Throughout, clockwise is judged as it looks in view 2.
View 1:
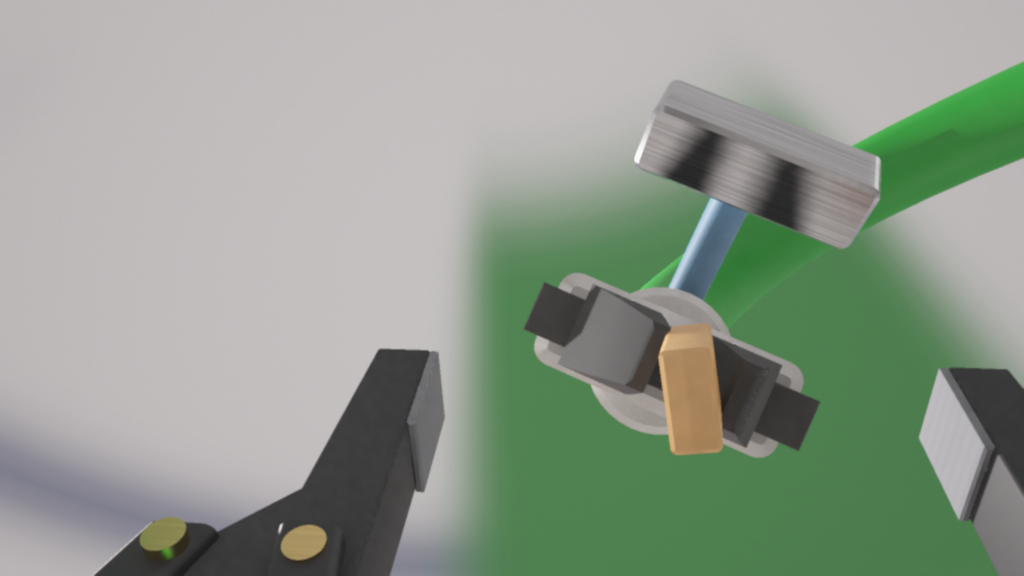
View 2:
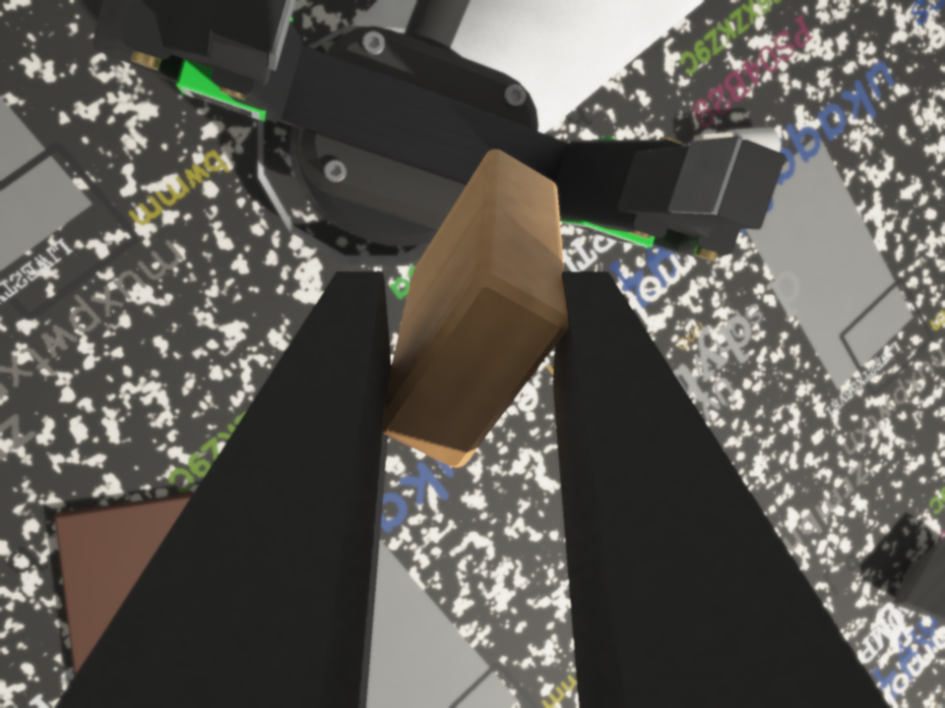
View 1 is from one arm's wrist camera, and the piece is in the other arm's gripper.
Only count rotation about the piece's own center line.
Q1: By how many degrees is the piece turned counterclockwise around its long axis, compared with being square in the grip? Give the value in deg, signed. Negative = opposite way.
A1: -31
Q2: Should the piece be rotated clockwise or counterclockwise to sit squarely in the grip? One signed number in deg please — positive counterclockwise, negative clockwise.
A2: 31
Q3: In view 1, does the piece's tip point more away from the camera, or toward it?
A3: Toward
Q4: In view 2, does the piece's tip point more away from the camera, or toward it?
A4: Away
